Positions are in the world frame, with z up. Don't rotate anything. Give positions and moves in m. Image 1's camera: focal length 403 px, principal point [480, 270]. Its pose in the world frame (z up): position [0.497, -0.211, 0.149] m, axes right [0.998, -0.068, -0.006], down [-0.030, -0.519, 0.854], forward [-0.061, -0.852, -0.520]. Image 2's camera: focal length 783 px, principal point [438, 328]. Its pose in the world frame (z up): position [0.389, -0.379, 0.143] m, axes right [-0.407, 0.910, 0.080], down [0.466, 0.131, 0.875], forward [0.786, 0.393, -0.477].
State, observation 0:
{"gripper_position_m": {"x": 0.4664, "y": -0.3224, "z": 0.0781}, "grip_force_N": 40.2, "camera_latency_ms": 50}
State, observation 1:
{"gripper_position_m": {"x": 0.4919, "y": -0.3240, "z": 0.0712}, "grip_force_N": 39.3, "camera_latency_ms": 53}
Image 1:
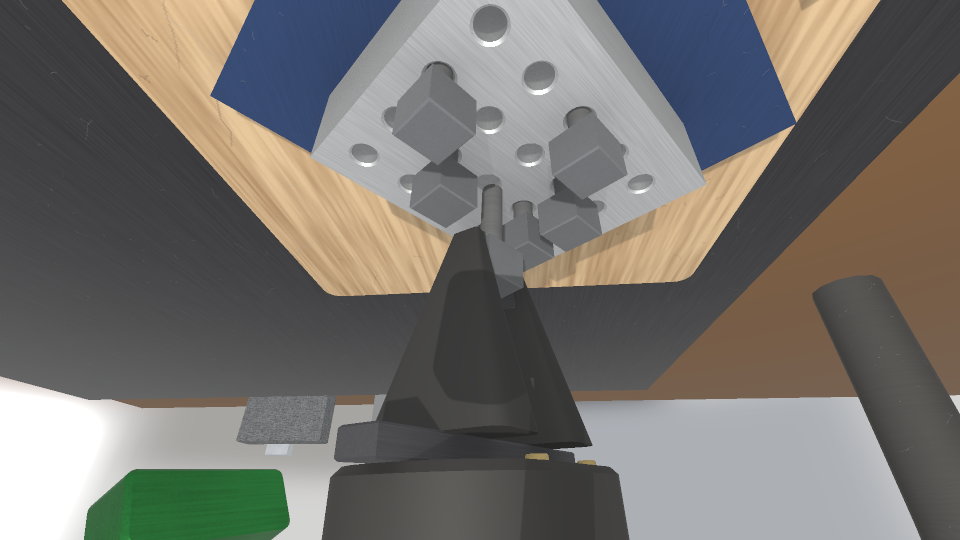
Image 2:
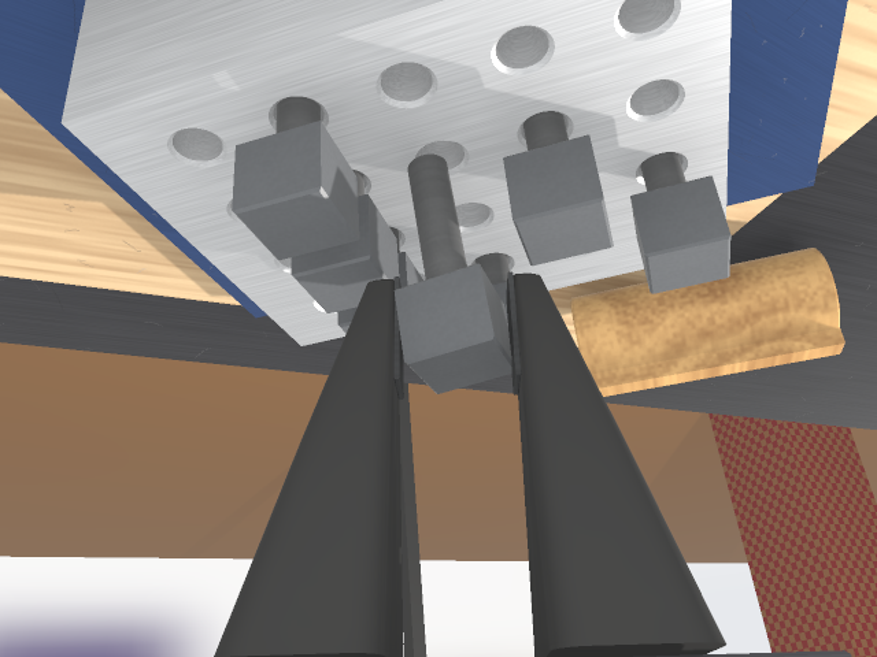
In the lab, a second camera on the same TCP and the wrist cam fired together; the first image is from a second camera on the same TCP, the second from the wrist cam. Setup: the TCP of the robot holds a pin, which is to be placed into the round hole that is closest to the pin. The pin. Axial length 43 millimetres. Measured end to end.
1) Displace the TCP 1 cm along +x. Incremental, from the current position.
{"x": 0.0100, "y": 0.0000, "z": 0.0000}
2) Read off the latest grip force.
39.3 N
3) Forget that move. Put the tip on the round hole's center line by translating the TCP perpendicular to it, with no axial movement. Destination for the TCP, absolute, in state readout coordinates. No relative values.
{"x": 0.4903, "y": -0.3215, "z": 0.0712}
